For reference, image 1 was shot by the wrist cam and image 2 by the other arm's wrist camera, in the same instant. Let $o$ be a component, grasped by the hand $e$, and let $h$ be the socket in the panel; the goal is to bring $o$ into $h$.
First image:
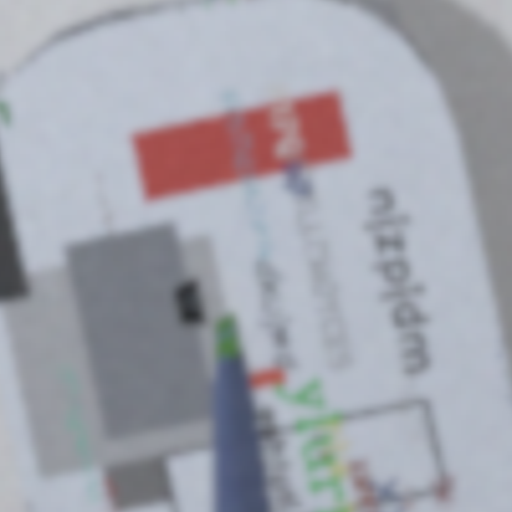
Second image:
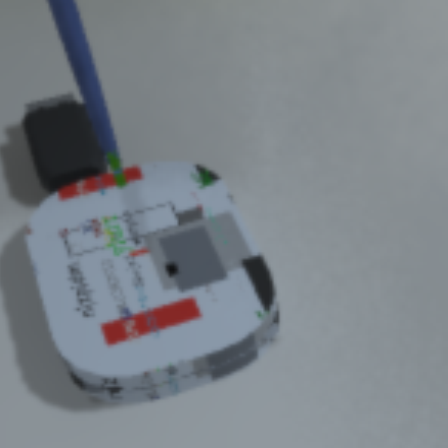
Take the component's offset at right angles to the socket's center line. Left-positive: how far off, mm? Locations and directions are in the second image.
5 mm
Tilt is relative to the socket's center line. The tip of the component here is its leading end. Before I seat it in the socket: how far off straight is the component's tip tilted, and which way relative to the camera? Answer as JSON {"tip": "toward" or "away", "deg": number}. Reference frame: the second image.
{"tip": "toward", "deg": 12}
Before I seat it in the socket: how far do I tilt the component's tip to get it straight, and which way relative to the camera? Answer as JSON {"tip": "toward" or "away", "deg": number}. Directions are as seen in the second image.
{"tip": "away", "deg": 12}
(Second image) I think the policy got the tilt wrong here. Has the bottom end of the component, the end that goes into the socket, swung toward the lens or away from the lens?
toward
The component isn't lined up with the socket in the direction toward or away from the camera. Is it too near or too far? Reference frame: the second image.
Too near
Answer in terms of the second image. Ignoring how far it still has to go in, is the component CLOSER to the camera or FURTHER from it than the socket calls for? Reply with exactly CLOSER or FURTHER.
CLOSER
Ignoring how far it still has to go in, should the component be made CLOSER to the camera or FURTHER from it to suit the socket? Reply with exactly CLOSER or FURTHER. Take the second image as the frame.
FURTHER
